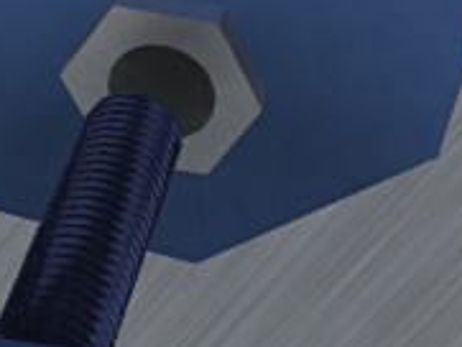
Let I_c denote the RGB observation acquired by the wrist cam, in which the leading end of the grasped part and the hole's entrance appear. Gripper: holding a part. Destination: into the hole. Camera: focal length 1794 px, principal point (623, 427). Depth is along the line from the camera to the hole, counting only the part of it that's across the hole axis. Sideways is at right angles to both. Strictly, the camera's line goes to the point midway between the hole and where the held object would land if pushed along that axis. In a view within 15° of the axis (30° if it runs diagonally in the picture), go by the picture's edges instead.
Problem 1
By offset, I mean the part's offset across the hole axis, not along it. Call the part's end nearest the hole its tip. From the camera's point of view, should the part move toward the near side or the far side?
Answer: Toward the near side.
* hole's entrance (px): (161, 92)
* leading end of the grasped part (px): (134, 132)
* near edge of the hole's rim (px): (178, 49)
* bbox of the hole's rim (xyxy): [107, 44, 215, 139]
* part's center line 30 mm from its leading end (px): (69, 301)
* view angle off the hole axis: 31°
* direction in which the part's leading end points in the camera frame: [-0.02, -0.63, 0.78]
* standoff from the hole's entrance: 4.4 mm
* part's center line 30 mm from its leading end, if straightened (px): (69, 301)
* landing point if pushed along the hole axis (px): (142, 111)
